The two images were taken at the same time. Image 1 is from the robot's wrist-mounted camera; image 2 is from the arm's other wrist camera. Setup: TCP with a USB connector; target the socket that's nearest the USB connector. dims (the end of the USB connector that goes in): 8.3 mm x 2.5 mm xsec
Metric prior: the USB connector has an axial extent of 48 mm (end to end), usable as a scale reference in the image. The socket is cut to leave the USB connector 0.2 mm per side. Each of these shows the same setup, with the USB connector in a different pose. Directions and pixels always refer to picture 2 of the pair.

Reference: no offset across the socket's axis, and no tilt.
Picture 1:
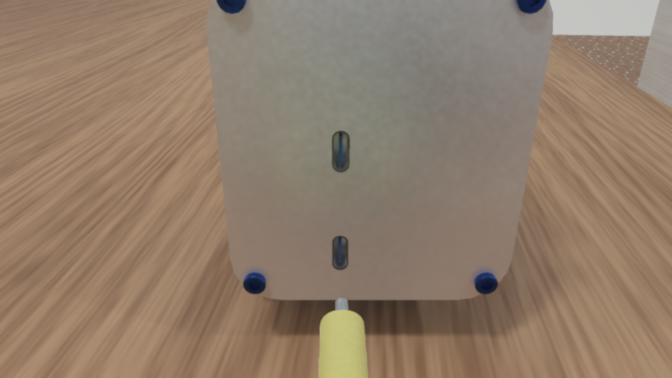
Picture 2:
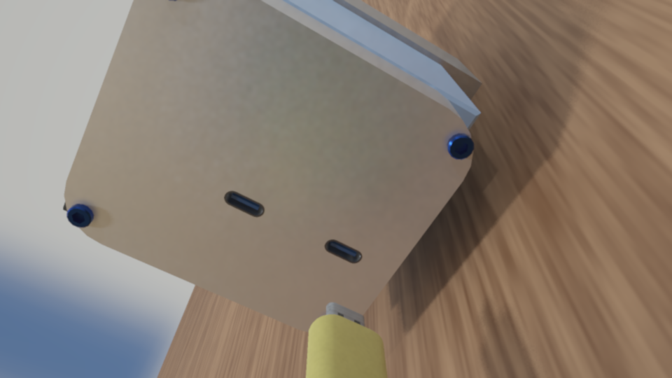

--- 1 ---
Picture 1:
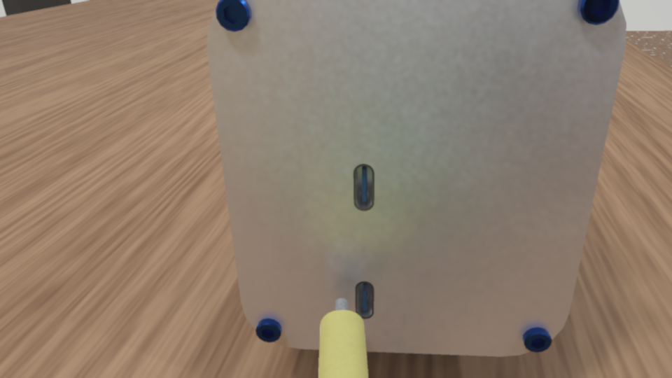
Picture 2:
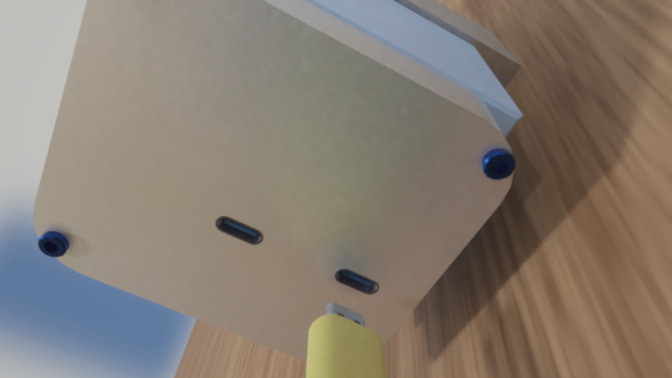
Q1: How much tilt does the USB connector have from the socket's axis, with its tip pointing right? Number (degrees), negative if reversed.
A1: -2

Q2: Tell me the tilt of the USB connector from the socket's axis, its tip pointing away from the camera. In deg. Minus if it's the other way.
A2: 4

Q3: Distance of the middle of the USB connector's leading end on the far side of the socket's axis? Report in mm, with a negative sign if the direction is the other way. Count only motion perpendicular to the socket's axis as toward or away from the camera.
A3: 3.8
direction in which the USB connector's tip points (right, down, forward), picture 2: [0.00, -0.44, 0.90]
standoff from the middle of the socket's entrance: 4.8 mm
